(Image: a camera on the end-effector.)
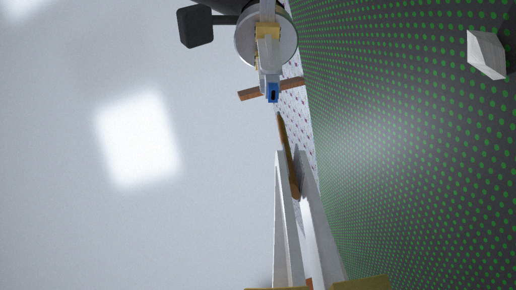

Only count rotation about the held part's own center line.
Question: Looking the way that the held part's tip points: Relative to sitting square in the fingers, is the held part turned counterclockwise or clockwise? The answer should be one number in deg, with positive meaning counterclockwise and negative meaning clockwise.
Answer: 22.2
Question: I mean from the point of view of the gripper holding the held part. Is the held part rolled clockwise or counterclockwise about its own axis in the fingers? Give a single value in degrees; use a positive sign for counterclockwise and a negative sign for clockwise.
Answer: 22.2
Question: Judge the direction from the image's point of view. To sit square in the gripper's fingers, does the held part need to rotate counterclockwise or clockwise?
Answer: clockwise
